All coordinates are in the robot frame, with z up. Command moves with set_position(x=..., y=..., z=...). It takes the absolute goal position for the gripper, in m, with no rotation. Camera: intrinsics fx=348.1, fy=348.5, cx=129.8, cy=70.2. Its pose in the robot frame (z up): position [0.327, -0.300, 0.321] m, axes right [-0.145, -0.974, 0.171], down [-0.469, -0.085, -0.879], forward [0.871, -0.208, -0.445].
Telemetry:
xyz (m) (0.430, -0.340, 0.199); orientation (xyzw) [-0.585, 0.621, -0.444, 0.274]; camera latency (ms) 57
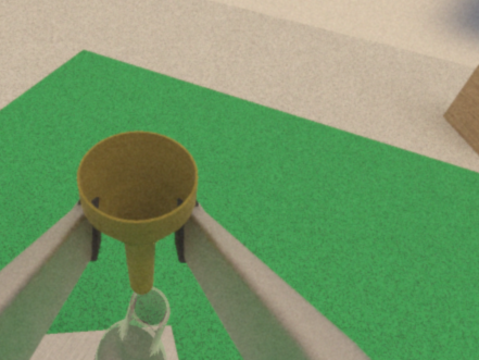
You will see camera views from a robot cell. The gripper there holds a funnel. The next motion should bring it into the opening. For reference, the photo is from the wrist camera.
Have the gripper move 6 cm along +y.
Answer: set_position(x=0.430, y=-0.280, z=0.199)

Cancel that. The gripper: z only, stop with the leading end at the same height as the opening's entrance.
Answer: set_position(x=0.430, y=-0.340, z=0.188)
